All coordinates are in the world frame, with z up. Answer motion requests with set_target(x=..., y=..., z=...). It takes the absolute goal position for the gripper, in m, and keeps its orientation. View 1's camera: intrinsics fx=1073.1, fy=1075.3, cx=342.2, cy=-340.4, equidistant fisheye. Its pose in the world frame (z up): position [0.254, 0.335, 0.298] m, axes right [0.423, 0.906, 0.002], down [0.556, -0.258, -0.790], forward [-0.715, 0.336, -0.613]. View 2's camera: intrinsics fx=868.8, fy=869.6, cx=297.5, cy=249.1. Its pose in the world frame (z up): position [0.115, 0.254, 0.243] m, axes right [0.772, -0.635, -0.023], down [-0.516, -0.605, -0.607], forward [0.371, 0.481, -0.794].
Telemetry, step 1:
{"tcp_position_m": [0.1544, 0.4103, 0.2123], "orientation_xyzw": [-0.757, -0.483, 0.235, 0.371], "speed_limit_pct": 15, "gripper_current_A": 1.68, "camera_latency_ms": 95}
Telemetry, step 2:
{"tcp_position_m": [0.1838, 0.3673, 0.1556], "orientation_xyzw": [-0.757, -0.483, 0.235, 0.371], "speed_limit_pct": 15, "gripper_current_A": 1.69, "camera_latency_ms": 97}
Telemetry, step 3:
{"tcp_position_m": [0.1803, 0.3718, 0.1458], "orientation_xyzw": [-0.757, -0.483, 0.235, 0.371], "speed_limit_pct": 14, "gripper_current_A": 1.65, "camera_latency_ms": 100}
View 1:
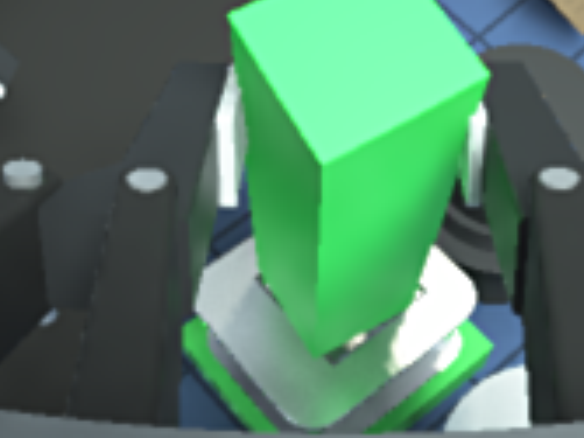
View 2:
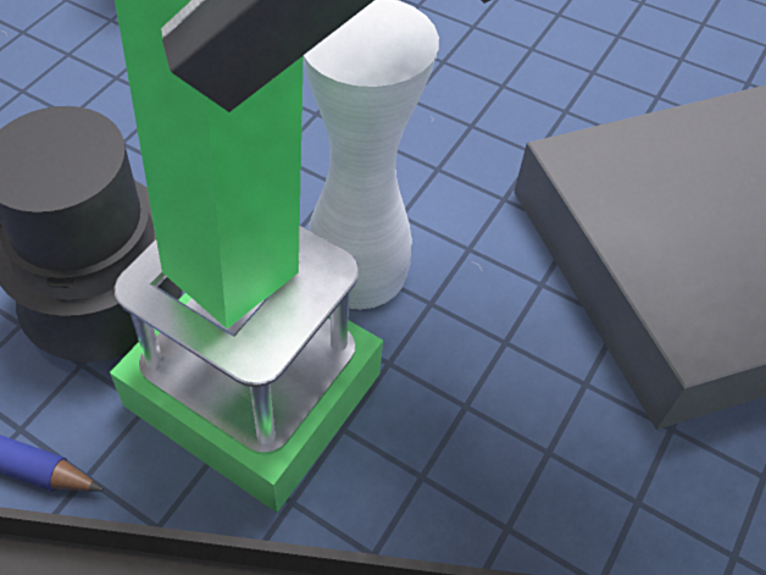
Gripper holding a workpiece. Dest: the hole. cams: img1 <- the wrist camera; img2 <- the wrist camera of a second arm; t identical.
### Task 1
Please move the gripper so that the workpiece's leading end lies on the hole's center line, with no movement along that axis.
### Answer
set_target(x=0.1798, y=0.3737, z=0.1458)

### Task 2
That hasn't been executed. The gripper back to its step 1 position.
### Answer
set_target(x=0.1544, y=0.4103, z=0.2123)
